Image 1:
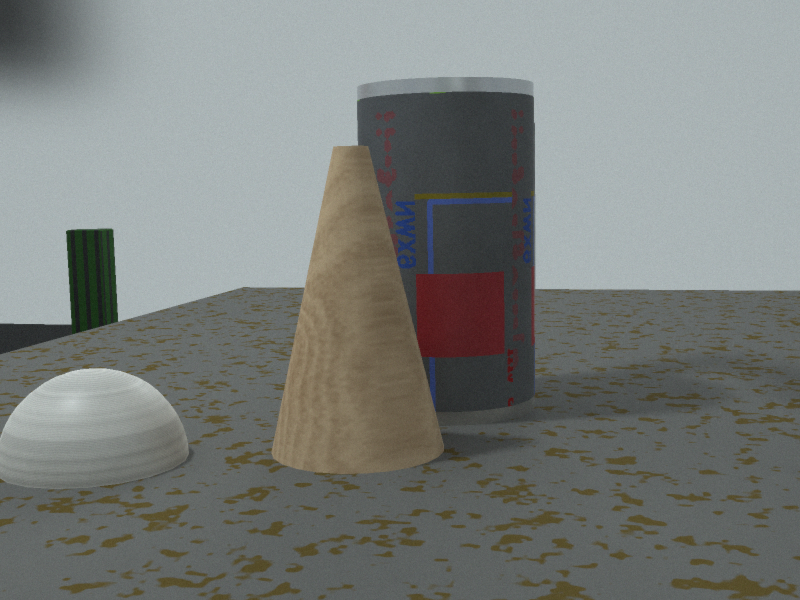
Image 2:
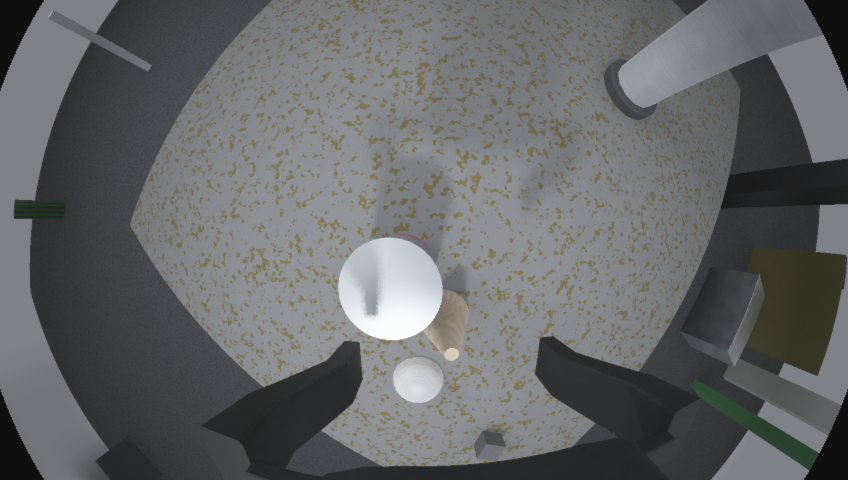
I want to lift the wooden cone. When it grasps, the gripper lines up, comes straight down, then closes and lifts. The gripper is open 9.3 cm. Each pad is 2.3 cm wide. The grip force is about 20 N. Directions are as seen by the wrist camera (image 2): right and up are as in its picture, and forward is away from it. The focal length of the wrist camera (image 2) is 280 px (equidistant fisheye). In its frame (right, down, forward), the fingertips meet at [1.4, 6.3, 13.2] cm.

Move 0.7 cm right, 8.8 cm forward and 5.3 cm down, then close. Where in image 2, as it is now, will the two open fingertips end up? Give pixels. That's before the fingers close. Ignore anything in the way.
[393, 374] and [500, 371]

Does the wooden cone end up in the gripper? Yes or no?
No

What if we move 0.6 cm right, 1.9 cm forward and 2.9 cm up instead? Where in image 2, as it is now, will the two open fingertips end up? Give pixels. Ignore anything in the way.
[377, 300] and [538, 297]
